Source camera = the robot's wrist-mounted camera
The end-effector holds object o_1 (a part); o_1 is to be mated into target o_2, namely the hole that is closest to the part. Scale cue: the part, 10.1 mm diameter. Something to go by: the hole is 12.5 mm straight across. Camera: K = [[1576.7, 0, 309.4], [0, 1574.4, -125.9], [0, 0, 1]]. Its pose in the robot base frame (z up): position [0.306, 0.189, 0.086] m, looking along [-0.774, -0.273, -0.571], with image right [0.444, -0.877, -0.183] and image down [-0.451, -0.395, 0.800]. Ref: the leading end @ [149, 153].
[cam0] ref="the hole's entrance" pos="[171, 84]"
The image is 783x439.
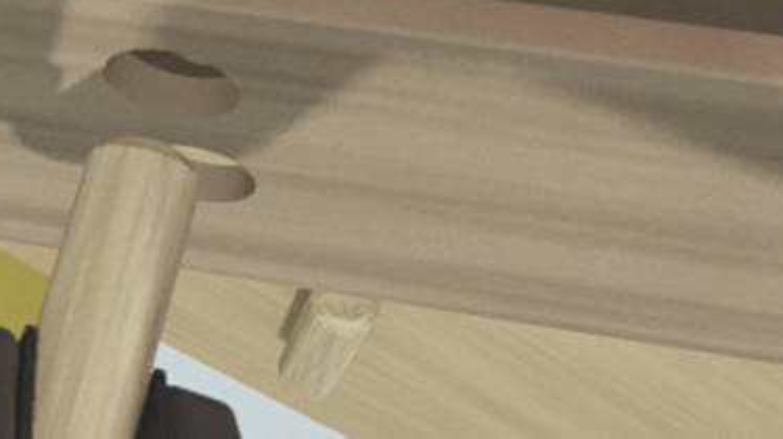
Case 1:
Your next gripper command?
Tilt the part's back end 3 degrees toward the viewer, pivoting on its leading end. Move the part 1.1 mm away from the viewer. Then slide it straight in.

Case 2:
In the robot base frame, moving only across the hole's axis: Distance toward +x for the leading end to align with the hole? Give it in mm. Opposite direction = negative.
-1.0

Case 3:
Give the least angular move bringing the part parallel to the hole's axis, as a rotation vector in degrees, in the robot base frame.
[0, 4, 0]

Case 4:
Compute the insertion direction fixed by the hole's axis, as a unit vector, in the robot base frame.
[0.00, 0.00, -1.00]

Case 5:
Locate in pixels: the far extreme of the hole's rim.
[163, 113]

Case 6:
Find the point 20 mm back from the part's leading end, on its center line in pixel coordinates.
[83, 384]

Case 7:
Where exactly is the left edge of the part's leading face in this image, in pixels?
[110, 143]

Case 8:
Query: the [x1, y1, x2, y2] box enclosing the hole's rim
[103, 49, 239, 118]

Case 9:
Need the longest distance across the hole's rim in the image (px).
139 px

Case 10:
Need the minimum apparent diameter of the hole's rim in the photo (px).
62 px

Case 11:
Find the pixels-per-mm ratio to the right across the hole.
11.2

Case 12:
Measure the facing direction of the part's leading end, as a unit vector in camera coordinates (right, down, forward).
[0.21, -0.83, 0.52]

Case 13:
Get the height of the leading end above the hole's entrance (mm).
7.5 mm

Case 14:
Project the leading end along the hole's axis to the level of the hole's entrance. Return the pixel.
[169, 78]

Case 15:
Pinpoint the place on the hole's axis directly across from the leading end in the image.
[151, 160]

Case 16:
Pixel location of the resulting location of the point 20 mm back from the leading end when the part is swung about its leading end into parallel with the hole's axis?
[88, 382]
